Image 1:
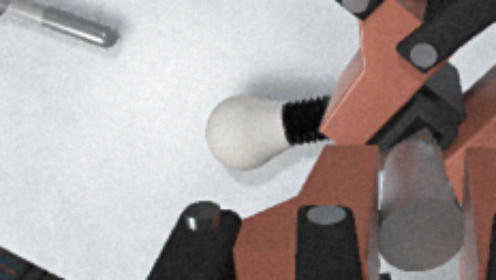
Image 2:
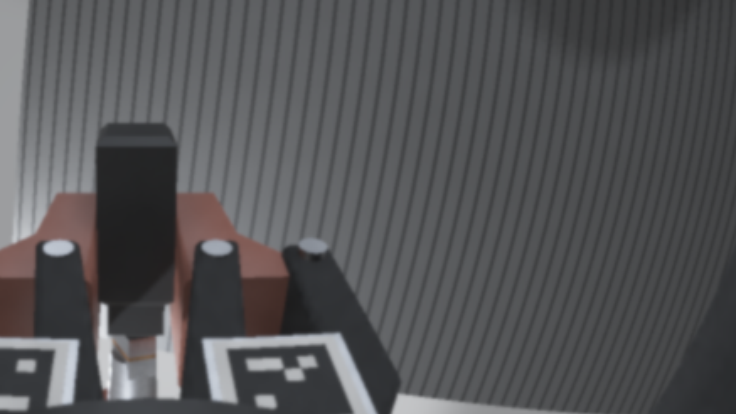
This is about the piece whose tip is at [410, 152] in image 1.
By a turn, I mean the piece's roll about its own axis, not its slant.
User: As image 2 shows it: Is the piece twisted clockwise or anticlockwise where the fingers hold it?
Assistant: clockwise
